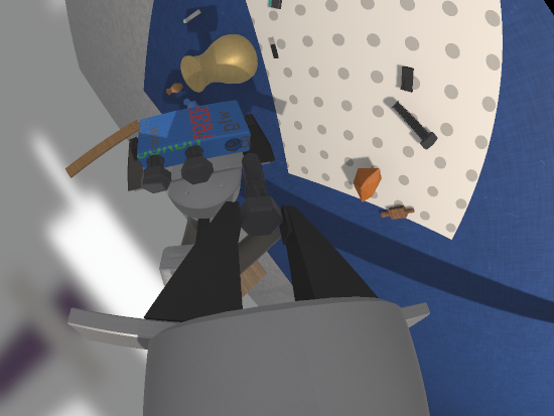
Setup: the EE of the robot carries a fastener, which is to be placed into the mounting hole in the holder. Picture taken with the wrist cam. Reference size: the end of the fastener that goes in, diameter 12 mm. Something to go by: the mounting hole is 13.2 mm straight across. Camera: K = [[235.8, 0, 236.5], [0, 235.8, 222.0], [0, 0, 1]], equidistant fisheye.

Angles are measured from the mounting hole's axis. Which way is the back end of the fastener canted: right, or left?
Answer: It's canted left.
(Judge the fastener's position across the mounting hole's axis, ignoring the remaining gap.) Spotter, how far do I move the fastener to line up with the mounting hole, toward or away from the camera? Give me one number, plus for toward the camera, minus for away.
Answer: -6.2 mm
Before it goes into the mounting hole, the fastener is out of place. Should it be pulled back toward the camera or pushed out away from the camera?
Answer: Pushed out
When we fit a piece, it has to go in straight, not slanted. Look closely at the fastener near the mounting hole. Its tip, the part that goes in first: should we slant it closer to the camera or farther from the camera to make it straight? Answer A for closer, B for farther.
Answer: A
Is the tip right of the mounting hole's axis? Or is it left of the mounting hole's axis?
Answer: Right
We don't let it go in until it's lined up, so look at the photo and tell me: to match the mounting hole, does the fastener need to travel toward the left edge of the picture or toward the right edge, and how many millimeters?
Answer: Toward the left edge, 7.6 mm
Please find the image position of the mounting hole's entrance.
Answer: (233, 144)
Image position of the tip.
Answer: (250, 160)
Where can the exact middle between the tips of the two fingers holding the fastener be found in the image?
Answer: (259, 210)
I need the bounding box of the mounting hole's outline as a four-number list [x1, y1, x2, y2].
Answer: [224, 138, 242, 151]
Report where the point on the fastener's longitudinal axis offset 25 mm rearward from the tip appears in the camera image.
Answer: (254, 184)
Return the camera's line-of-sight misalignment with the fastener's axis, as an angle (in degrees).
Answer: 32
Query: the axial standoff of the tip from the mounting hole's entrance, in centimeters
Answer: 2.46
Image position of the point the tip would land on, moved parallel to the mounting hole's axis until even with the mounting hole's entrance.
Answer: (241, 135)
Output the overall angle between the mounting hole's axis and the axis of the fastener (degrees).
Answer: 19
